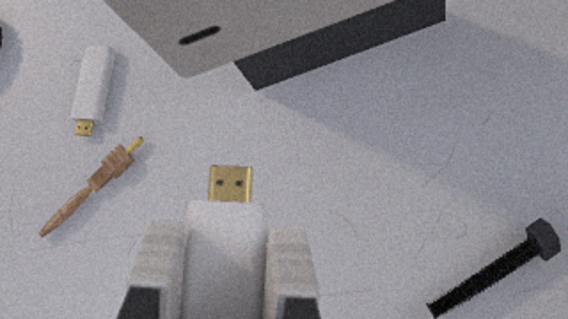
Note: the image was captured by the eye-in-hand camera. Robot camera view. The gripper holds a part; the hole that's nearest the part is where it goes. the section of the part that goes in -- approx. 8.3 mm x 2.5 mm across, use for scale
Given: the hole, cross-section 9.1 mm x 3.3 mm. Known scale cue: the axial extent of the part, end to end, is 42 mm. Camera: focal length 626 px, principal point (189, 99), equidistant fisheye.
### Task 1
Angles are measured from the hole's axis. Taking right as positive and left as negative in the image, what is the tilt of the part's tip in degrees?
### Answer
18°

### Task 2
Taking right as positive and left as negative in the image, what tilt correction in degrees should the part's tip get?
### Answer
-18°

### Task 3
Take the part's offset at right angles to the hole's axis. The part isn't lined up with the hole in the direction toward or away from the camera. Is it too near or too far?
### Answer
Too far

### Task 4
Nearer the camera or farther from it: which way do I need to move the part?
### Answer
Nearer the camera.

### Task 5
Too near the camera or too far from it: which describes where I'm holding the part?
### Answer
Too far from it.

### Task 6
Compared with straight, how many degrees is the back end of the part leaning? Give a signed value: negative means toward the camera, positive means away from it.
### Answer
+9°

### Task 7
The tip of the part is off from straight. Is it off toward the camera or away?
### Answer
toward

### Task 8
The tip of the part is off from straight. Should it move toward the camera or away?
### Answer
away
